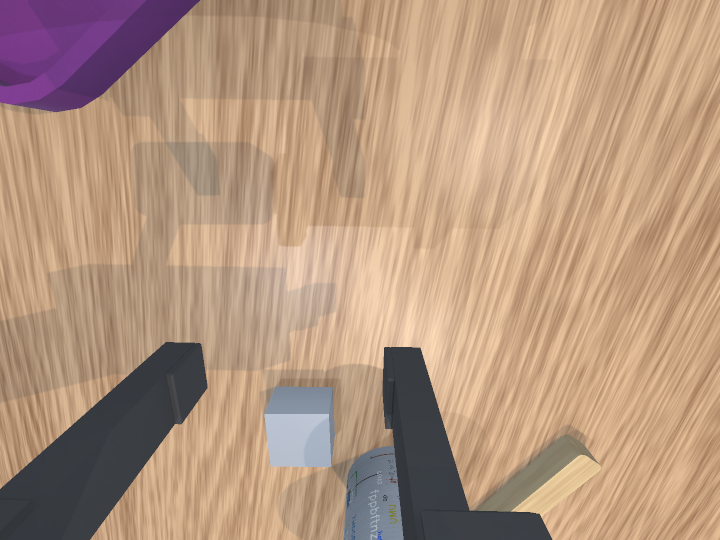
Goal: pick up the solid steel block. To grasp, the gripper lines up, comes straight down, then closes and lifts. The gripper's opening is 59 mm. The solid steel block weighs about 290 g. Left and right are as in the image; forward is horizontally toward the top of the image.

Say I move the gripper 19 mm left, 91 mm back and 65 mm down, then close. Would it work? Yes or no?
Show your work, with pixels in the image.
Open fingertips: (246, 432) and (343, 434)
Their height above the table: 22 mm
Way in: clear.
The fingers overlap it by 3 mm from their tips.
Width at the pads: 37 mm
Once gripped, the pads press on it head-on.
Weight: about 290 g
Center of mass: (302, 425), 3 mm horizontally from the middle of where it's gripped
The pads can hold that.
Answer: Yes
